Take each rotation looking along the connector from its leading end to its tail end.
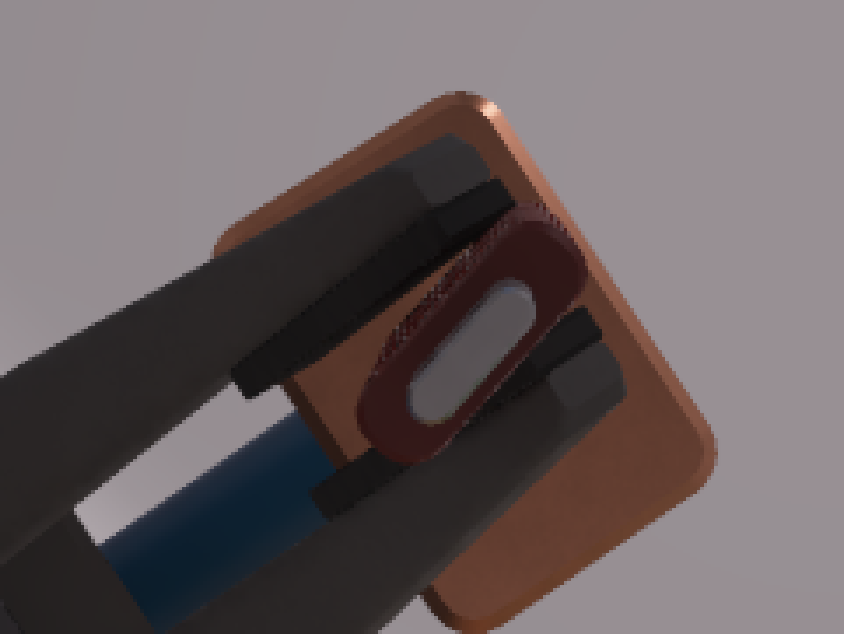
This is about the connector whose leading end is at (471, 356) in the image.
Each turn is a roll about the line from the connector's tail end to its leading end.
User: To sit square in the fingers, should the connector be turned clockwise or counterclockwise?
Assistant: Clockwise

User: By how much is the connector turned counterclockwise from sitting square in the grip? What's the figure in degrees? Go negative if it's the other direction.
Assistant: 15
